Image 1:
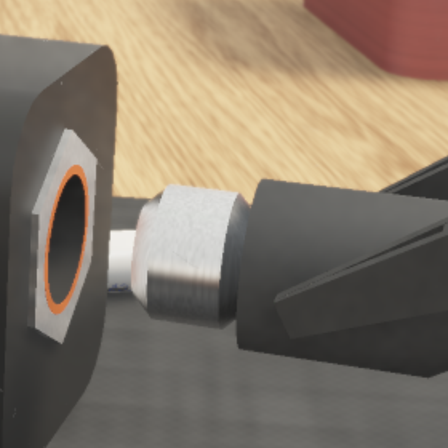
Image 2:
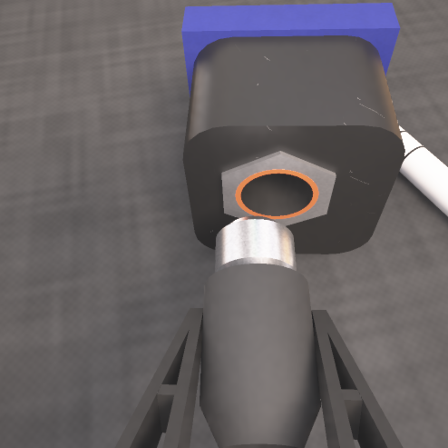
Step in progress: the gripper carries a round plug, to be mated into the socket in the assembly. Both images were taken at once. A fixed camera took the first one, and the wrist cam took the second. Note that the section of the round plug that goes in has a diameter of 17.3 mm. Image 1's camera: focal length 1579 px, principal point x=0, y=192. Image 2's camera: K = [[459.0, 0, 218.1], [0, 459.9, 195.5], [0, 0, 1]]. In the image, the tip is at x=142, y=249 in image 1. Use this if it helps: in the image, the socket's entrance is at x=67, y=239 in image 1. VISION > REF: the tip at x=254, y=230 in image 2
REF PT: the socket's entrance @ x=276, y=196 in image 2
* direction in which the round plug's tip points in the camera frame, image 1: [-0.95, -0.12, 0.28]

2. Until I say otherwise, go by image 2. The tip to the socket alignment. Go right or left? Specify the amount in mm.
right, 5.4 mm

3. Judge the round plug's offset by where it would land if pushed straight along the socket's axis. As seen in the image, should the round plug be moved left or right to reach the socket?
Right
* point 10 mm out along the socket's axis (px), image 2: x=278, y=230
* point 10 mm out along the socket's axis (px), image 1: x=140, y=249
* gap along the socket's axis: 11.5 mm
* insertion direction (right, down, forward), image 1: [-0.94, -0.13, 0.30]
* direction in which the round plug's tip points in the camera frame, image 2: [0.02, -0.80, 0.60]
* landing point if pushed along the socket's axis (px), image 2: x=254, y=190
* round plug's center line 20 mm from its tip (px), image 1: x=300, y=270

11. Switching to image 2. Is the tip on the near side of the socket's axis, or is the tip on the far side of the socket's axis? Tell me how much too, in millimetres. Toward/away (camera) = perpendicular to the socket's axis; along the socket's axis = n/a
near side, 2.5 mm

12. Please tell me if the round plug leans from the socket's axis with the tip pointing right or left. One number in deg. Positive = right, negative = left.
-1
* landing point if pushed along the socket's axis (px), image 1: x=55, y=236
